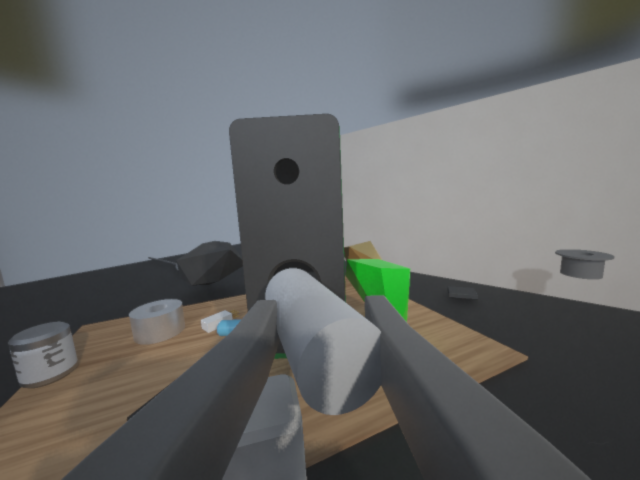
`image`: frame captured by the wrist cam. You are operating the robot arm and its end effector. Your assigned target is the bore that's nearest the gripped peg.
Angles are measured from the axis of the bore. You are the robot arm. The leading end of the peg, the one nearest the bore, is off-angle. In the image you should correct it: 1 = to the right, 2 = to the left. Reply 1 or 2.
1

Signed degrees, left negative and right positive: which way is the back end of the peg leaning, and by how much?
+17°

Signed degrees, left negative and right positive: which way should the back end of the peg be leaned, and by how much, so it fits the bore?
-17°

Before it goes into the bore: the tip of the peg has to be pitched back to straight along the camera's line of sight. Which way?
Toward the lens

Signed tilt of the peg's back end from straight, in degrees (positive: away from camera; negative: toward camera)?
-10°

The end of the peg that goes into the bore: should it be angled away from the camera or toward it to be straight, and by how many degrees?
Toward the camera, 10°
